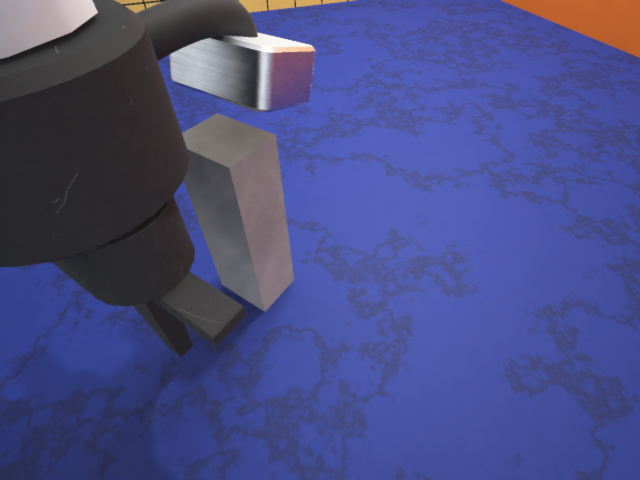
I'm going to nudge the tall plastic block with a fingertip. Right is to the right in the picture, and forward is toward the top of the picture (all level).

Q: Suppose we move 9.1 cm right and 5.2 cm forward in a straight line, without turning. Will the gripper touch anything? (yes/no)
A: yes
